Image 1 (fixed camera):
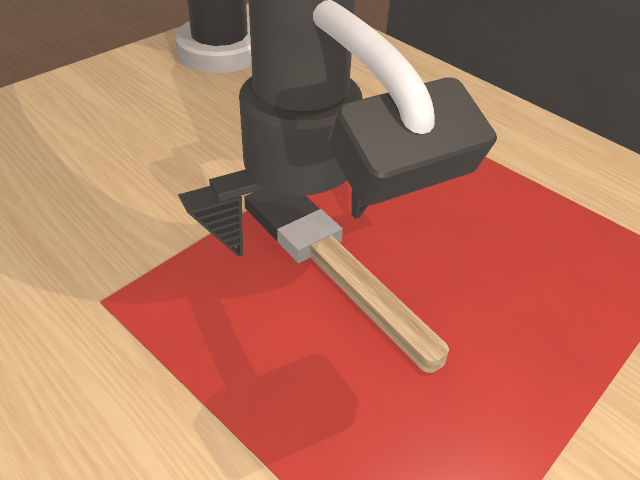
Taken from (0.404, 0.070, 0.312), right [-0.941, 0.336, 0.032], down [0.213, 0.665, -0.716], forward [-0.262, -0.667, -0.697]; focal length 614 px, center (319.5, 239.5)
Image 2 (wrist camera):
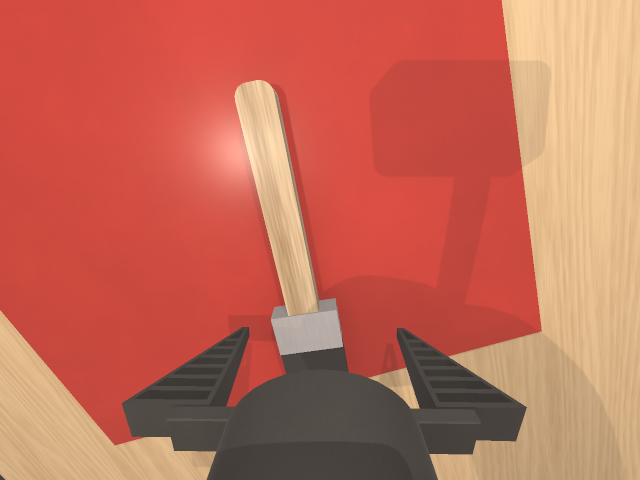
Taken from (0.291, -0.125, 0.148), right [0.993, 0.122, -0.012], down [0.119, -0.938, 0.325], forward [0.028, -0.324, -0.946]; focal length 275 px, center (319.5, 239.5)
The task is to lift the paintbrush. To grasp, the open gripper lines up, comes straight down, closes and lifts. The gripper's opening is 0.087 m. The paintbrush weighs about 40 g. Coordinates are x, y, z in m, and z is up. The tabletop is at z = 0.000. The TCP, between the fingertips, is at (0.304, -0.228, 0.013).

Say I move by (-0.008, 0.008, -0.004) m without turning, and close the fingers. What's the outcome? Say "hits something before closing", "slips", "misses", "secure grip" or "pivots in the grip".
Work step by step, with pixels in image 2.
Open fingertips: (237, 314) and (384, 315)
Their height above the table: 0.009 m
Way in: clear.
The fingers overlap it by 0.004 m from their tips.
Width at the pads: 0.039 m
Once gripped, the pads press on it about 5° from head-on.
Weight: about 40 g
Center of mass: (301, 296), 0.011 m horizontally from the middle of where it's gripped
The pads can hold that.
Answer: secure grip

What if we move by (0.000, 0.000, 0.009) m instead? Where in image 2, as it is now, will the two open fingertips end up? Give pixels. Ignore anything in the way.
(244, 341) and (401, 342)

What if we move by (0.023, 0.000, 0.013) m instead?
(285, 351) and (445, 352)
